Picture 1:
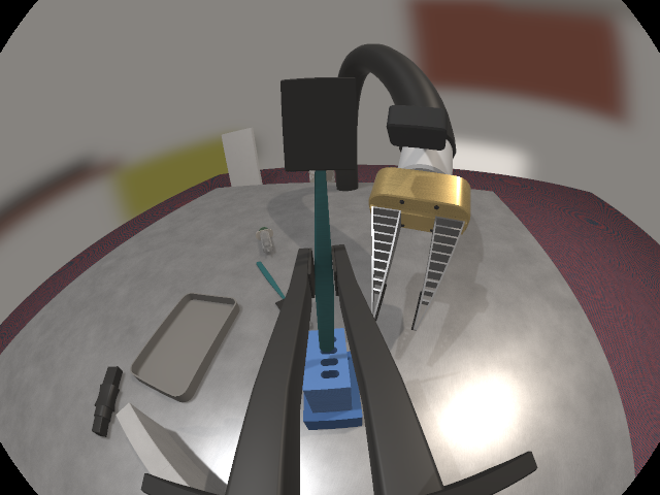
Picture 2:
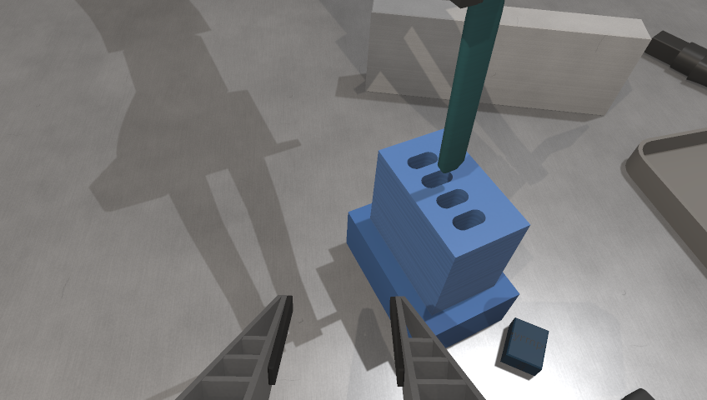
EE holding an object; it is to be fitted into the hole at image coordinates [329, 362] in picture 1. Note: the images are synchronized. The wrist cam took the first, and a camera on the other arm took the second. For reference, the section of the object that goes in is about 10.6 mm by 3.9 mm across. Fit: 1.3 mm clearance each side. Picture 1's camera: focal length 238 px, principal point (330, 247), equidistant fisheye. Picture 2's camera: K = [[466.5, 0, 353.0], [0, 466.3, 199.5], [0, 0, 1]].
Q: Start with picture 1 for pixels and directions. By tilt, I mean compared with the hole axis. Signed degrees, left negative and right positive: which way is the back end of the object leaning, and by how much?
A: +4°
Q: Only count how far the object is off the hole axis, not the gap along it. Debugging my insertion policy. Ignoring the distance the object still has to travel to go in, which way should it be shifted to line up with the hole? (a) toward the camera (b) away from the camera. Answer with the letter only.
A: a
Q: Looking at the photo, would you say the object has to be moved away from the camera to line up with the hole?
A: No
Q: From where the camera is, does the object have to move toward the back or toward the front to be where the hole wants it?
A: front
